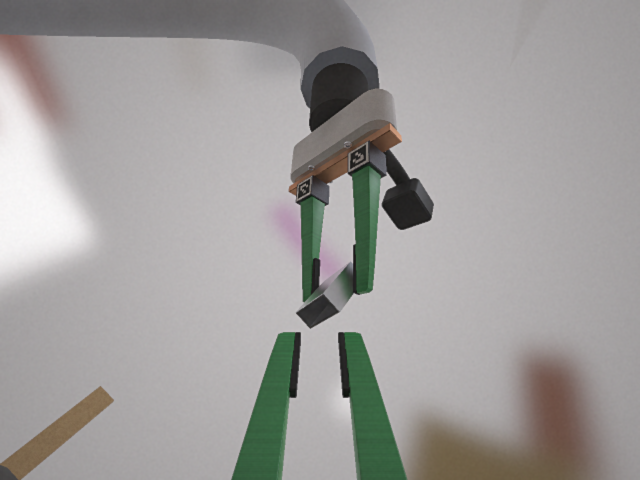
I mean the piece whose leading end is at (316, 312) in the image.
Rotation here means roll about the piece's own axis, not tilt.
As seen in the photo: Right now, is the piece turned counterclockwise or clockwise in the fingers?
counterclockwise
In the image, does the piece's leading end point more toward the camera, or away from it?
toward
